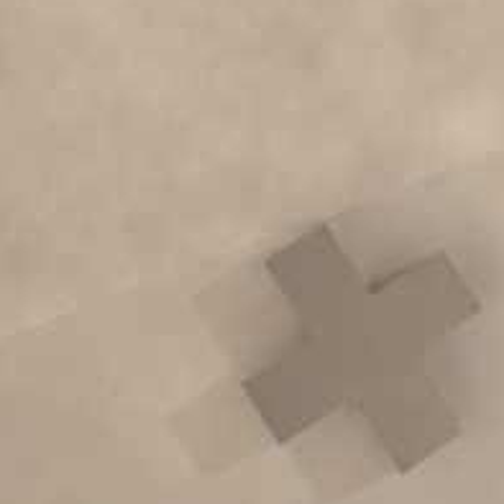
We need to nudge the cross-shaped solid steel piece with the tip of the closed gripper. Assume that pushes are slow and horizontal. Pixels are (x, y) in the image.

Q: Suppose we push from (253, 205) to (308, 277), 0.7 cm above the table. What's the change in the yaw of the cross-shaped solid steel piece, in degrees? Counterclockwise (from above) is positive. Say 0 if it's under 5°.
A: 0
